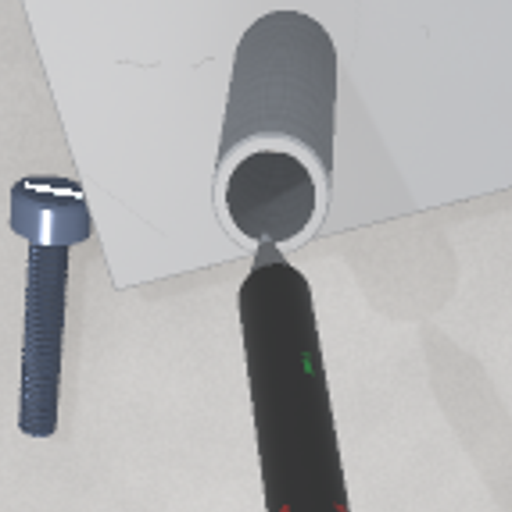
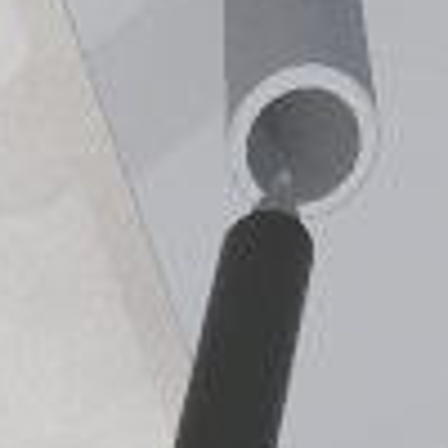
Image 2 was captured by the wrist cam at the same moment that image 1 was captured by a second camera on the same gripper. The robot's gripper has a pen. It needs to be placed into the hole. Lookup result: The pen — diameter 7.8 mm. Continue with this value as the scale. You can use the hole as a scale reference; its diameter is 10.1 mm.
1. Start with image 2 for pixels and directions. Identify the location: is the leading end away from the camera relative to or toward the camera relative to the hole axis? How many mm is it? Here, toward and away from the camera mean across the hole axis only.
0.5 mm toward
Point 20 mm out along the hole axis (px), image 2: [310, 242]
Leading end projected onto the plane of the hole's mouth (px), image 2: [282, 144]
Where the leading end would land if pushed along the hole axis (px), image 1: [267, 213]
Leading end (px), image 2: [284, 174]
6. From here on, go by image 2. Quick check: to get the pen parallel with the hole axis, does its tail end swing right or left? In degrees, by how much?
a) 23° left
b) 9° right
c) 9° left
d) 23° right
b
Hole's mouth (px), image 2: [302, 146]
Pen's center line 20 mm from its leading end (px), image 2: [255, 308]
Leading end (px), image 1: [264, 236]
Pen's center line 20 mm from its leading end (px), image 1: [281, 341]
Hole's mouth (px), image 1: [270, 197]
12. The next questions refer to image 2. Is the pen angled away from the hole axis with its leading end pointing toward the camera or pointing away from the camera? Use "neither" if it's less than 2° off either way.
Toward
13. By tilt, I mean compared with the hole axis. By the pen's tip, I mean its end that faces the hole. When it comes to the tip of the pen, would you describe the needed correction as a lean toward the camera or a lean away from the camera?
Away
